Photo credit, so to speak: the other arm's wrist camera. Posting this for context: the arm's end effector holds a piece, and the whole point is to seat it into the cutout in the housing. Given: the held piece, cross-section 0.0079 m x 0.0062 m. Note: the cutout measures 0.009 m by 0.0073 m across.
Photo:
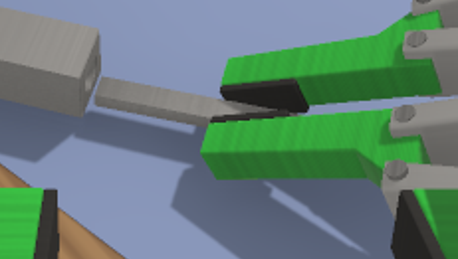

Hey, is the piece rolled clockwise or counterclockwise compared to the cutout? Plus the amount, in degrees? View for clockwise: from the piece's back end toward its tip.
Unclear from this view: somewhere between 17° clockwise and 14° counterclockwise. A closer look or another angle would help.
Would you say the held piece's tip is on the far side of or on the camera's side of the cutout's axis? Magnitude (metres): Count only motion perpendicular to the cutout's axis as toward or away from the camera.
Unclear from this view: somewhere between 0.006 m to the camera's side and 0.004 m to the far side. I'd look again from closer, or from another side.
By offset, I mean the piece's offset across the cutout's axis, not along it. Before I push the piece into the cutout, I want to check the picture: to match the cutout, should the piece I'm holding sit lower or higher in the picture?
higher
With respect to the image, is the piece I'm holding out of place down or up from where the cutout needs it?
down
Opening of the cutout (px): [91, 74]
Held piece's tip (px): [98, 91]
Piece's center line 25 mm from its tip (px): [193, 109]
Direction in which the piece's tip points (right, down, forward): [-0.97, -0.20, 0.15]
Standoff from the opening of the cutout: 0.002 m
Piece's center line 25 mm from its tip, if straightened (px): [192, 112]
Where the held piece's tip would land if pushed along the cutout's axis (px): [89, 88]
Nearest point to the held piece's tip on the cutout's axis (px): [100, 76]
